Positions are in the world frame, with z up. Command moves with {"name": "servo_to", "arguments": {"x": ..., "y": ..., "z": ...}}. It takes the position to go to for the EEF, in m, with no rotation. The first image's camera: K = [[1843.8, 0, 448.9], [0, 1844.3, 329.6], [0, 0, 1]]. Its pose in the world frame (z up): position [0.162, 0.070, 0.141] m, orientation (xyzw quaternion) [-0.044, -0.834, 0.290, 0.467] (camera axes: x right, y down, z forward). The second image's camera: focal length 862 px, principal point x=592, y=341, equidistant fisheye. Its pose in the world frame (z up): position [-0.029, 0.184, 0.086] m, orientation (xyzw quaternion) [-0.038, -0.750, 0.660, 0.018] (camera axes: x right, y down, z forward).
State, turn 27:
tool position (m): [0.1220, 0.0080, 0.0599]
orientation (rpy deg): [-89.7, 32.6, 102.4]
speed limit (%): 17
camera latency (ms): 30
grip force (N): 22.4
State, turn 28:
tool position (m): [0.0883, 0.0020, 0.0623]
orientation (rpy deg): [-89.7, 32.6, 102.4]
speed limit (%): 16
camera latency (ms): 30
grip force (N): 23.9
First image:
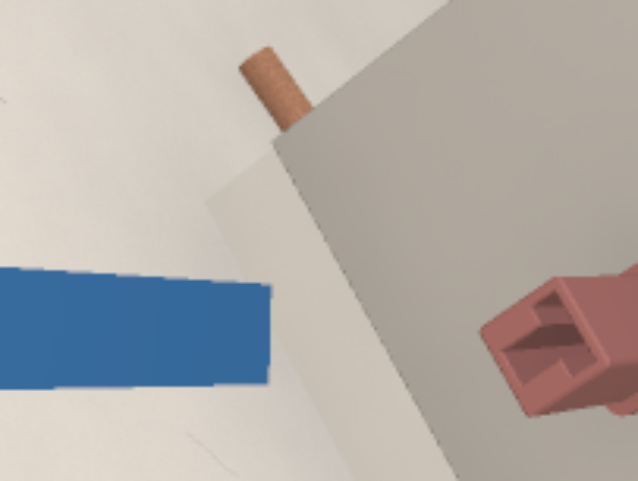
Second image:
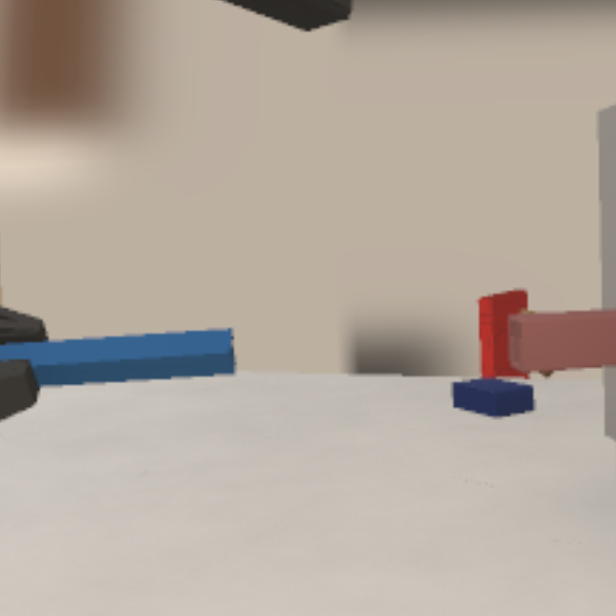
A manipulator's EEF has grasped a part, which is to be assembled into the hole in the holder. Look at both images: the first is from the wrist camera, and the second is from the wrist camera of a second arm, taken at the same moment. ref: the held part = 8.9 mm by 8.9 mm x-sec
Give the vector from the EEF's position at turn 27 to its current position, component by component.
[-0.0337, -0.0060, 0.0024]

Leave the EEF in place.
{"name": "servo_to", "arguments": {"x": 0.0883, "y": 0.0020, "z": 0.0623}}
